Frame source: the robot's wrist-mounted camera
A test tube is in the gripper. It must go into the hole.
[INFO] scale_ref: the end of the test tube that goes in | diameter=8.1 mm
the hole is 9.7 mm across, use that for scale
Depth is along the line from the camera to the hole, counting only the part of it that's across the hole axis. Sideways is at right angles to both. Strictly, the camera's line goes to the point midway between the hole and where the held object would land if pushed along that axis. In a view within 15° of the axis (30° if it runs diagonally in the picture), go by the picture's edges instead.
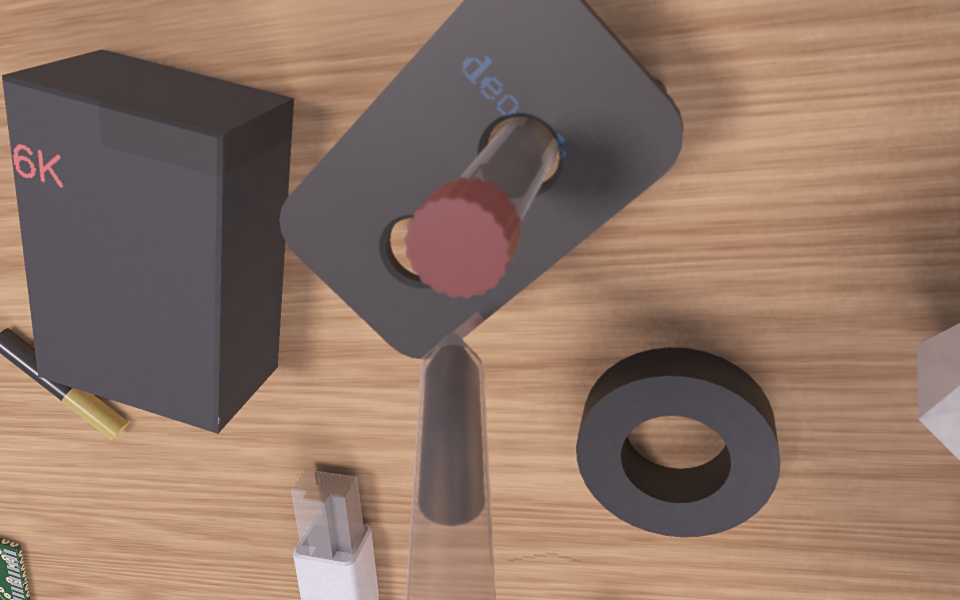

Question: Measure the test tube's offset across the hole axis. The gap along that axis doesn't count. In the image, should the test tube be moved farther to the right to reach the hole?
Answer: No

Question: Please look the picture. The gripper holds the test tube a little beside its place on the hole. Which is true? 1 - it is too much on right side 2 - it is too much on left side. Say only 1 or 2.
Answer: 1

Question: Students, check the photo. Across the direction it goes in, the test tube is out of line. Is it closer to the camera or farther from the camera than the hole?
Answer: Farther

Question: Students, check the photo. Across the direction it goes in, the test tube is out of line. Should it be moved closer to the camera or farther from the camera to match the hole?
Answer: Closer

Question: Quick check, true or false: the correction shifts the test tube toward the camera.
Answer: True

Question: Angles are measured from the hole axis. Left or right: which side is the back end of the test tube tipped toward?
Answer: Right

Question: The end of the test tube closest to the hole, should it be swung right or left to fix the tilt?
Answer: It should be swung right.

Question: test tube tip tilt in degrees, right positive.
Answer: -15
